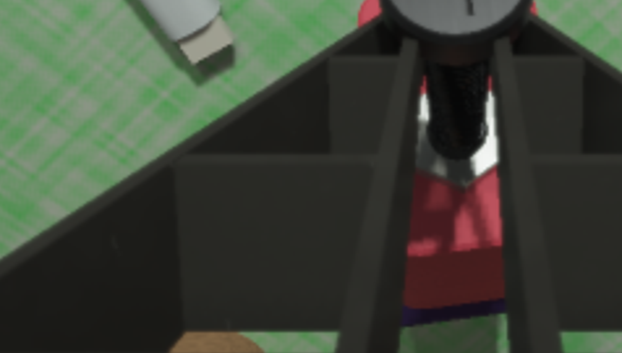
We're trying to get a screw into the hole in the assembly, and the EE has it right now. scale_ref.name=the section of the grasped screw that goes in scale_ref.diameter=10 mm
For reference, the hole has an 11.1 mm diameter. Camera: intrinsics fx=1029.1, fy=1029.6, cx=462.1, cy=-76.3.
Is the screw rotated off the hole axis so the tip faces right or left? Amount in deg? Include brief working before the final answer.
Tip at (457, 123)
50 mm back along its center line: (456, 13)
If it were straight, that would be at (467, 9)
The difference has a component of 10.6 px left
At about 7.8 px/mm, that's 10.6 / 7.8 = 1.4 mm
Its tail end leans asin(1.4 / 50) = 2° that way, so its tip points right
Answer: right, 2°
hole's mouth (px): (457, 129)
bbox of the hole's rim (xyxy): [426, 99, 488, 160]
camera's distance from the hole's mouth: 18.6 cm
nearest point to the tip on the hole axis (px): (458, 119)
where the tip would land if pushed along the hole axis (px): (457, 133)
